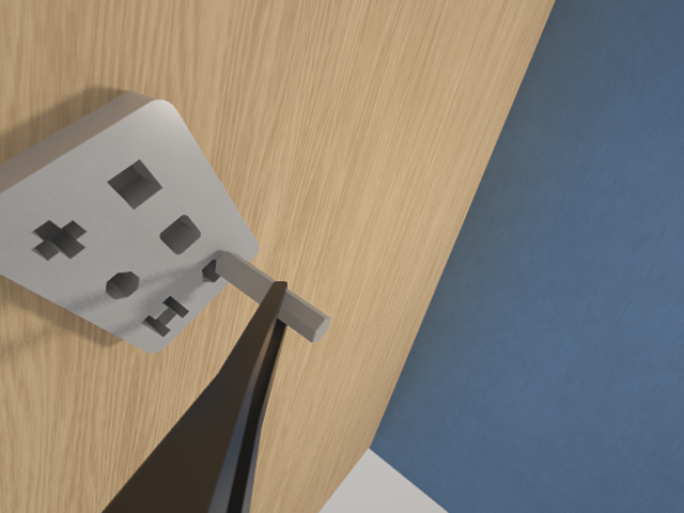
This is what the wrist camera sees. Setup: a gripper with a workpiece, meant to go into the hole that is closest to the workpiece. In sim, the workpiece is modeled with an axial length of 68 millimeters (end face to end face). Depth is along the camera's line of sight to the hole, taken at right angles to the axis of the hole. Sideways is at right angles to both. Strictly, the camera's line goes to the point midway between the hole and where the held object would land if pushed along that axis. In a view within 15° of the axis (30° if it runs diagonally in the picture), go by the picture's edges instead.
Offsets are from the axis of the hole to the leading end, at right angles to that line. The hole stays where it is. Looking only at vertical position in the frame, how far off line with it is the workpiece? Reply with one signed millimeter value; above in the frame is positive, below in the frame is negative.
+7.5 mm
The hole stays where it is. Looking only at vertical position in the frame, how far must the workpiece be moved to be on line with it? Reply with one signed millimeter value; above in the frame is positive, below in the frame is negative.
-7.5 mm
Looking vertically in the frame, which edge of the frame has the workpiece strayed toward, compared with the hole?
The top edge
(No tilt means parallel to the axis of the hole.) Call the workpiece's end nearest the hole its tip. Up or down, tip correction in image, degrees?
Down 2°
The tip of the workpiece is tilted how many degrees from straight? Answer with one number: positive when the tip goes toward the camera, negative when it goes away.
+8°
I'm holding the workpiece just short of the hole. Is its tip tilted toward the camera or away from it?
Toward the camera.
